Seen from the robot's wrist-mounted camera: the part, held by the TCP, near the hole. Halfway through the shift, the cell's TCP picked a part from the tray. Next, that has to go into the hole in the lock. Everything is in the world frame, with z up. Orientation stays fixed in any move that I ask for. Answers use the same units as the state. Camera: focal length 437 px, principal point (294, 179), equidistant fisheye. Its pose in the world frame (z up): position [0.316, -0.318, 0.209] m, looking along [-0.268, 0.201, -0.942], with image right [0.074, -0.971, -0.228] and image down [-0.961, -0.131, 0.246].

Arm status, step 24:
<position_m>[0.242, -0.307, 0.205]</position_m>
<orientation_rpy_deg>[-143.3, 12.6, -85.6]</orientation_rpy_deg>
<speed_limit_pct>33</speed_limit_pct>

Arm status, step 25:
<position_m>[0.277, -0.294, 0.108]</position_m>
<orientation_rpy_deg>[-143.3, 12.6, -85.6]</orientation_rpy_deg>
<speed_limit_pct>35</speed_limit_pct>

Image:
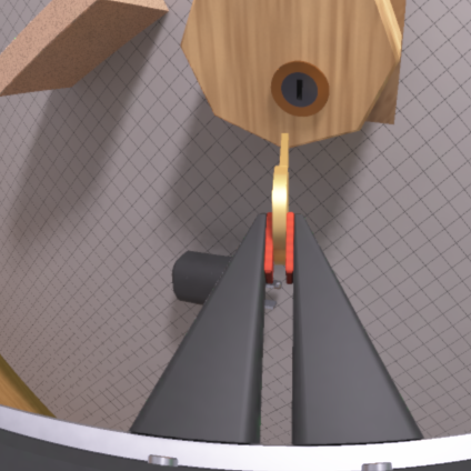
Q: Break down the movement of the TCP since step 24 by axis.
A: [0.035, 0.013, -0.097]
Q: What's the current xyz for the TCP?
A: [0.277, -0.294, 0.108]
